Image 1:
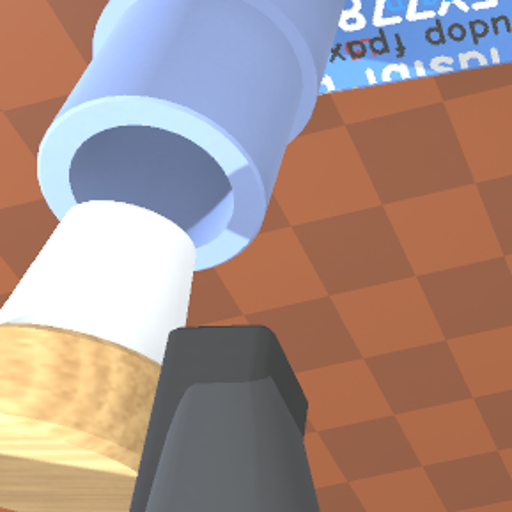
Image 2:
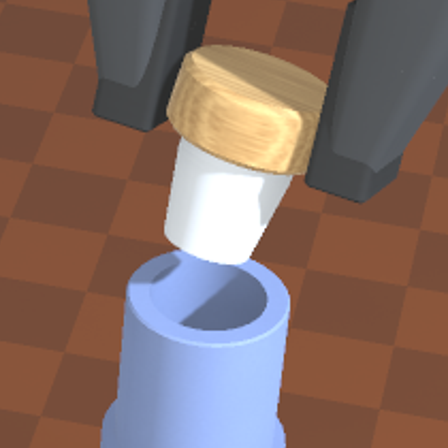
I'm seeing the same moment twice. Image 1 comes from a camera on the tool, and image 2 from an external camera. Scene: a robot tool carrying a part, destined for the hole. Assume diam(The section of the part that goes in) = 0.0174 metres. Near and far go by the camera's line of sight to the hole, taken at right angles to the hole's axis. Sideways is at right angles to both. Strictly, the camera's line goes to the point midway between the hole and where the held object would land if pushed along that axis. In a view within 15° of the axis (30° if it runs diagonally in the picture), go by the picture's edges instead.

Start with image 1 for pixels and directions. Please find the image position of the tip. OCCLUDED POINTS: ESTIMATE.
(131,238)
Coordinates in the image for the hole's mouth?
(152,191)
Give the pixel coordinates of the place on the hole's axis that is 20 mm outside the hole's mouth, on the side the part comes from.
(99,306)
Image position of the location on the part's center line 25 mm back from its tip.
(47,454)
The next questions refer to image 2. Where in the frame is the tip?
(206,242)
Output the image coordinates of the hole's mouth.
(208,295)
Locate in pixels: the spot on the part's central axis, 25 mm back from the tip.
(259,93)
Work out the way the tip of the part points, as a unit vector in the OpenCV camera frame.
[-0.28, 0.87, 0.41]
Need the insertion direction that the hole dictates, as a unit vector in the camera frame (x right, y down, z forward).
[-0.04, 0.80, 0.60]
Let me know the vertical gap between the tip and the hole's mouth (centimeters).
1.0 cm
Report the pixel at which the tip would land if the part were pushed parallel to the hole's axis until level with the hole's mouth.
(200,297)
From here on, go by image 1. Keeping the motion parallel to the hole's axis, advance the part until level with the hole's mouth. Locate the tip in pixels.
(156,183)
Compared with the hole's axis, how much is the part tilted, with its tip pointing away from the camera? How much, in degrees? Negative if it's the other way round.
-18
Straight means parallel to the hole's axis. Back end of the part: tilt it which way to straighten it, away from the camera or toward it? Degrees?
Toward the camera, 18°
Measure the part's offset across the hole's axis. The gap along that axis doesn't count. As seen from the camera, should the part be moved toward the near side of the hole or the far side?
far
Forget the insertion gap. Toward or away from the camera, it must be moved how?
Away from the camera
